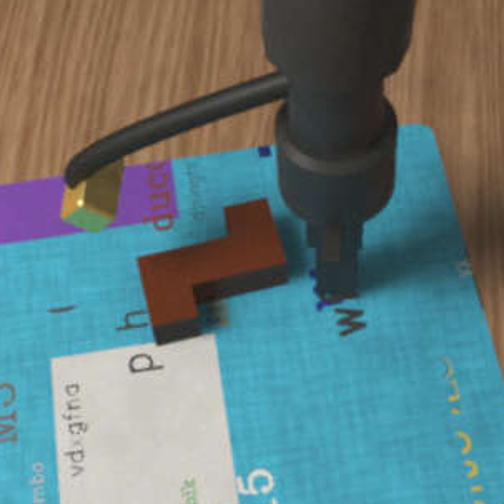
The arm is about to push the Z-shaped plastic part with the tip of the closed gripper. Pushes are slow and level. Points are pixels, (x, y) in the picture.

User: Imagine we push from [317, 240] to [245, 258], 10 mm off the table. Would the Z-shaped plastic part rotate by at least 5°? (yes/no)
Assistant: no
